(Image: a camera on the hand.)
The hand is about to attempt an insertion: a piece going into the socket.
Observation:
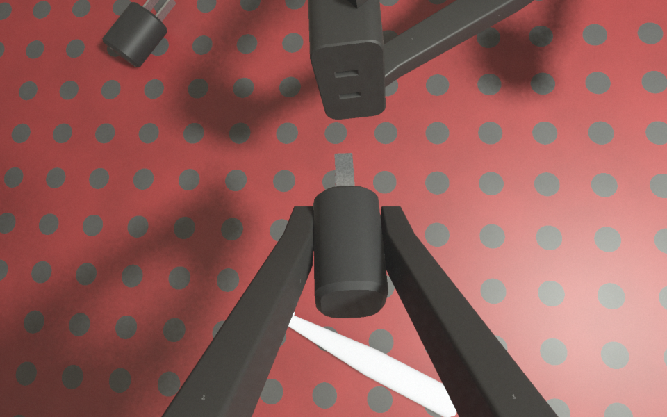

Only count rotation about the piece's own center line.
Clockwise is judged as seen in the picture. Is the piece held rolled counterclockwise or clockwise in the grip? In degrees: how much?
counterclockwise, 1°
